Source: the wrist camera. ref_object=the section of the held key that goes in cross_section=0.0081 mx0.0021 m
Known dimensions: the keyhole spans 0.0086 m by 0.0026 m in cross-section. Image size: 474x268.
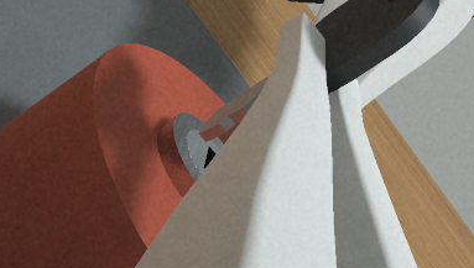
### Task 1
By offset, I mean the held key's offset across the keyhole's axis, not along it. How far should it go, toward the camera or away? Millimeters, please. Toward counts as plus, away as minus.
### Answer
-11.0 mm

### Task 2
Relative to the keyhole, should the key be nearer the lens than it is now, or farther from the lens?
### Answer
Farther

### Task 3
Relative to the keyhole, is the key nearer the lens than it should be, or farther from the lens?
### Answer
Nearer

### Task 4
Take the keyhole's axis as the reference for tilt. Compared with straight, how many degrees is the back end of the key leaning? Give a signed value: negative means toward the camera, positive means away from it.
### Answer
-2°

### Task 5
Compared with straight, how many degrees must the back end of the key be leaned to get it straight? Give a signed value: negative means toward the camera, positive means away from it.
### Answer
+2°

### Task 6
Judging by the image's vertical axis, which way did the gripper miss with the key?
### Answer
Up

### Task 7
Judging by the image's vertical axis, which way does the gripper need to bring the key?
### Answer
Down
